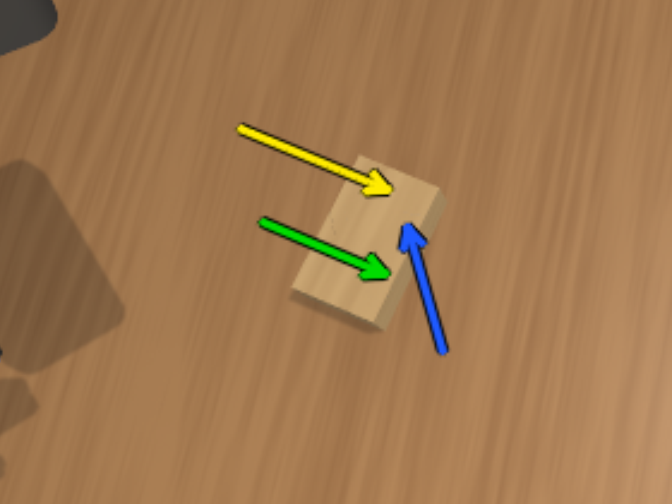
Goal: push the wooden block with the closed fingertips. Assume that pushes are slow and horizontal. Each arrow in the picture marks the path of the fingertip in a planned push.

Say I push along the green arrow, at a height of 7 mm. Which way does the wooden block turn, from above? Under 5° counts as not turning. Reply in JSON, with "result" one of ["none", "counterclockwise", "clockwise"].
{"result": "counterclockwise"}
